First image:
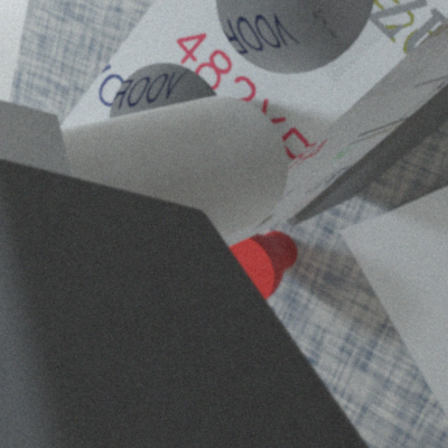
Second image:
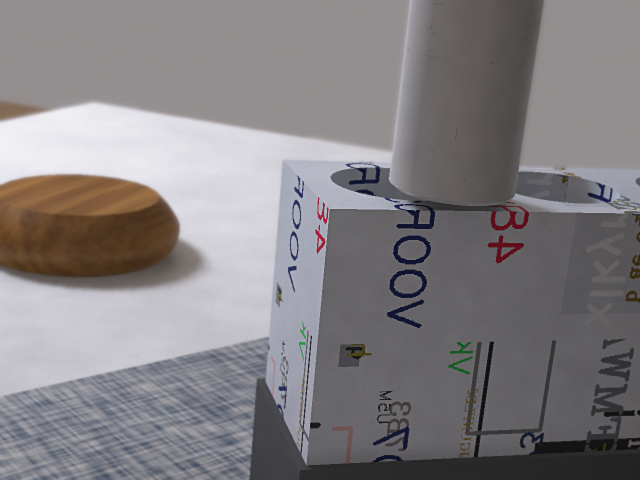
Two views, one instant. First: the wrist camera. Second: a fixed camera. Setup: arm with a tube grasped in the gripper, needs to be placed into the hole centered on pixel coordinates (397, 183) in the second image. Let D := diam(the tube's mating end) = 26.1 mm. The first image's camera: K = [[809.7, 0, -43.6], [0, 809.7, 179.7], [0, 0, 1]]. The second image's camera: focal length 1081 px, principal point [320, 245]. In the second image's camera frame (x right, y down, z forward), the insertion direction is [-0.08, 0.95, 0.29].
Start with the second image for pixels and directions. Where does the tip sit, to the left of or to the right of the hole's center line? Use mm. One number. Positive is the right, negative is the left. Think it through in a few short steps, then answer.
Tip at [451, 190], hole at [397, 183]
Gap along the axis ≈ 2.0 mm
Pushed straight in, it lands at [449, 200]
Its miss has a component of 54.4 px to the right
Scale that way ≈ 4.71 px/mm
Offset = 54.4 / 4.71 = 11.5 mm
Final answer: 11.5
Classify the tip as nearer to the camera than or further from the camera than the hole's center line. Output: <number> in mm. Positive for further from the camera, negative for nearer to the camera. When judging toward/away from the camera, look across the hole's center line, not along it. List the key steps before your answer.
The second image: tip at [451, 190], hole at [397, 183]
The first image: tip at [225, 162], hole at [165, 132]
Let g be the gap along the axis, d the offset away from the second image's camera, and s the offset to the right in the second image
s ≈ 11.5 mm
In the second image it looks -0.4 mm out along the axis: 0.97 g + 0.23 d - 0.01 s = -0.4
In the first image it looks 8.5 mm across the axis (down is positive): -0.99 d - 0.15 s = 8.5
Solving: g = 2.2 mm, d = -10.3 mm
Final answer: -10.3
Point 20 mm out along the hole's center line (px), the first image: [105, 148]
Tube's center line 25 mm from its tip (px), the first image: [151, 186]
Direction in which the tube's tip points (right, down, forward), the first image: [0.73, -0.18, 0.66]
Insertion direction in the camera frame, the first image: [0.74, -0.19, 0.65]
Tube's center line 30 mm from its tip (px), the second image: [470, 45]
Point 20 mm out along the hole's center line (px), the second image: [406, 91]
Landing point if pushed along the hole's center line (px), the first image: [230, 160]
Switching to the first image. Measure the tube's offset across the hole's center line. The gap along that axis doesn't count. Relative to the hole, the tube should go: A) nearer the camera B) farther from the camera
B
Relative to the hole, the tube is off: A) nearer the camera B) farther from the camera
A
